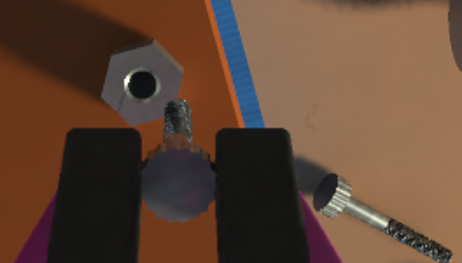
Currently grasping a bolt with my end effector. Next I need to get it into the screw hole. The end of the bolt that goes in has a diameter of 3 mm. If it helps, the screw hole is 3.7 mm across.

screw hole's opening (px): (142, 85)
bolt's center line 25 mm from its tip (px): (178, 178)
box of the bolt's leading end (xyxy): [164, 98, 191, 124]
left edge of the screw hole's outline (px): (127, 85)
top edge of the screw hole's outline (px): (142, 71)
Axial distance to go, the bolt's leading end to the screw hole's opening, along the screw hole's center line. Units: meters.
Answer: Unclear when looking along the axis: roughly 0.0200 to 0.0380 m. A side view would settle it.
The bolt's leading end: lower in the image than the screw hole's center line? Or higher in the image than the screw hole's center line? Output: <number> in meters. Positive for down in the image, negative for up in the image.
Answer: -0.0006
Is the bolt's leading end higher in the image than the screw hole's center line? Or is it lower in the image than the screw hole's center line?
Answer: higher
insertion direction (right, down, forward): [0.00, -0.16, 0.99]
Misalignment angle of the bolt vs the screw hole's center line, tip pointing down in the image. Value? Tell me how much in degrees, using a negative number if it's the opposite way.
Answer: -5.0
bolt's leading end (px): (178, 111)
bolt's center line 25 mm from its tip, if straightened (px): (176, 155)
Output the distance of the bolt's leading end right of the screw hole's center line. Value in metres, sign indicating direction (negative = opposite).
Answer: +0.0047
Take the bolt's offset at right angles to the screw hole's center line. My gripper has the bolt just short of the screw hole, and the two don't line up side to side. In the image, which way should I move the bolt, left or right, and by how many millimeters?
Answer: Left, 4.7 mm
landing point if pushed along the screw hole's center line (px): (179, 80)
